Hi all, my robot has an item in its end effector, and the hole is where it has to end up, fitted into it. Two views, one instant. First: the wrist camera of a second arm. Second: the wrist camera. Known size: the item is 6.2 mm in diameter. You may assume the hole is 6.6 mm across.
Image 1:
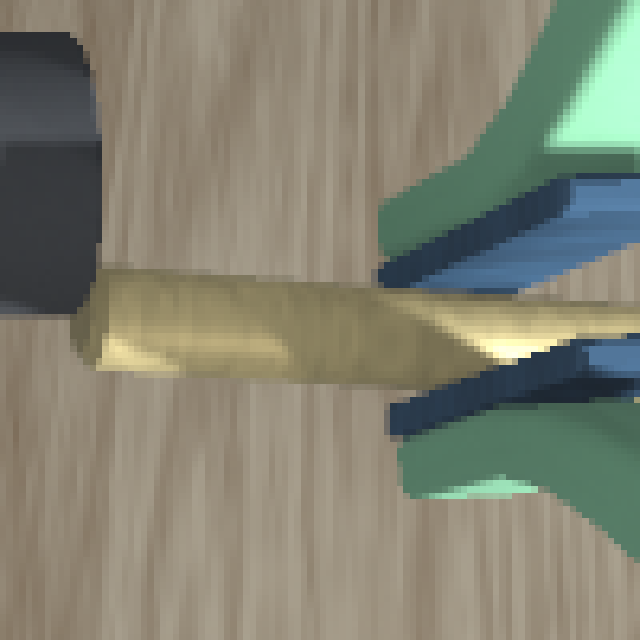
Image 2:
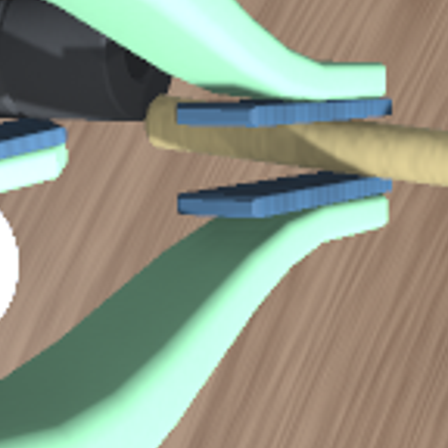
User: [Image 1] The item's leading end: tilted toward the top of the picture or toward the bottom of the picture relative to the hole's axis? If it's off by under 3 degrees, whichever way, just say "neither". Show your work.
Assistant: Leading end at [81, 315]
20 mm back along its center line: [391, 337]
If it were straight, that would be at [398, 303]
The difference has a component of 34.1 px toward the bottom of the picture
At about 16.37 px/mm, that's 34.1 / 16.37 = 2.1 mm
Its back end leans asin(2.1 / 20) = 6° that way, so its leading end points toward the top of the picture
Final answer: Up

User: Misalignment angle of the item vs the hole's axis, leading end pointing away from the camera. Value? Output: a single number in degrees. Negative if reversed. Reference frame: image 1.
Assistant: -3

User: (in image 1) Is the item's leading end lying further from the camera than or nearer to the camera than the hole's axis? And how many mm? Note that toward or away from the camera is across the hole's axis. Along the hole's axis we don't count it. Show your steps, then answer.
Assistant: Image 1: leading end at [81, 315], hole at [72, 173]
Image 2: leading end at [153, 120], hole at [141, 50]
Let g be the gap along the axis, d the offset away from image 1's camera, and s the offset downward in image 1
s ≈ 8.4 mm
In image 1 it looks 0.2 mm out along the axis: 0.98 g - 0.22 d + 0.01 s = 0.2
In image 2 it looks 1.5 mm out along the axis: 0.84 g + 0.54 d + 0.08 s = 1.5
Solving: g = 0.3 mm, d = 1.0 mm
Final answer: Further, 1.0 mm

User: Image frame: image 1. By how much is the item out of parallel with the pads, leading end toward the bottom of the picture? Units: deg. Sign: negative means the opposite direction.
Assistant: -5

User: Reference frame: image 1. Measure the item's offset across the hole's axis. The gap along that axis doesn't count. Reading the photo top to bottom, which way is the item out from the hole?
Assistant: Toward the bottom

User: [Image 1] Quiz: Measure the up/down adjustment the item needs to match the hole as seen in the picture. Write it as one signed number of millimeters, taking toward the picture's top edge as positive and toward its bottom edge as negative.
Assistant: +8.4 mm
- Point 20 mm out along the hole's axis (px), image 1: [391, 166]
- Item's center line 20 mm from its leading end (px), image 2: [301, 140]
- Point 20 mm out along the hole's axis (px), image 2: [285, 52]
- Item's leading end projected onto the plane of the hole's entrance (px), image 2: [151, 120]
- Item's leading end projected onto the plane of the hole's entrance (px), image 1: [74, 316]
